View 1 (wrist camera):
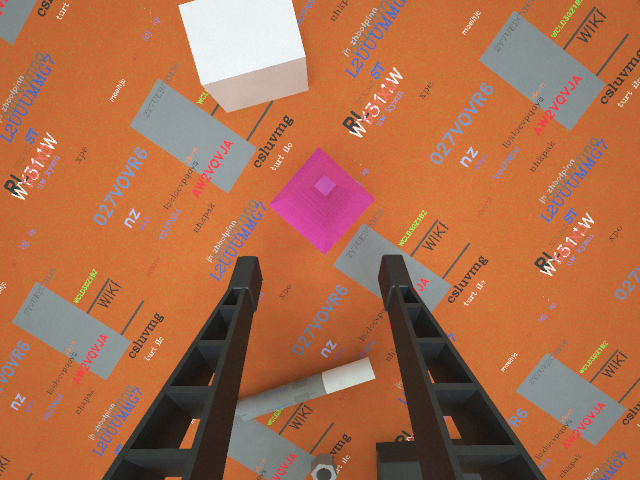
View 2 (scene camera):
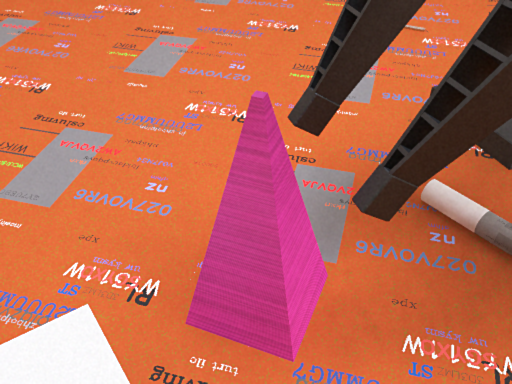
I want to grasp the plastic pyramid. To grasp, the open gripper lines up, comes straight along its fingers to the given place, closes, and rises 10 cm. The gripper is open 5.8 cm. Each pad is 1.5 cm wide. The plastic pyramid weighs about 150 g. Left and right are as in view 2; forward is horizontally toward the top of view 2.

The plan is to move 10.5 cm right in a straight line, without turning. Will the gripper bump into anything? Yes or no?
No
